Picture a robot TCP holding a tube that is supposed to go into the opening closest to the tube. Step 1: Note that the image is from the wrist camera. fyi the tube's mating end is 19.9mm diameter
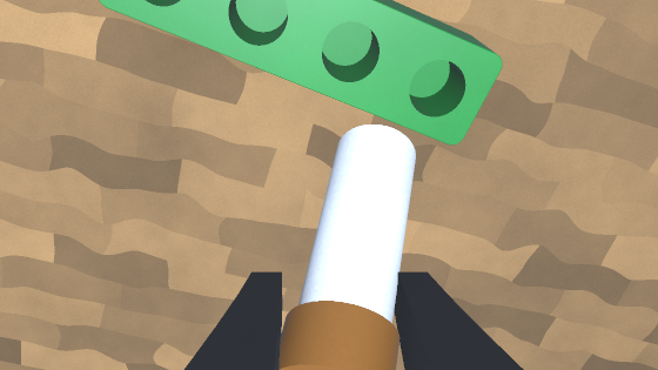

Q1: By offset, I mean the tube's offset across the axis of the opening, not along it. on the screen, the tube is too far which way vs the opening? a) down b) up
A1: a
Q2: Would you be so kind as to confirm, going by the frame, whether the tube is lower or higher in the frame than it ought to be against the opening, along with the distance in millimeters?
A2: Lower, 6.3 mm
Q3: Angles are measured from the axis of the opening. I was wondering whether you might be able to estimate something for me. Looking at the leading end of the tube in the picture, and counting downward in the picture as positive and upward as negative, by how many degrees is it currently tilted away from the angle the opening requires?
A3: -25°
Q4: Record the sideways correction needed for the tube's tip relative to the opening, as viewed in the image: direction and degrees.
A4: Left, 12°
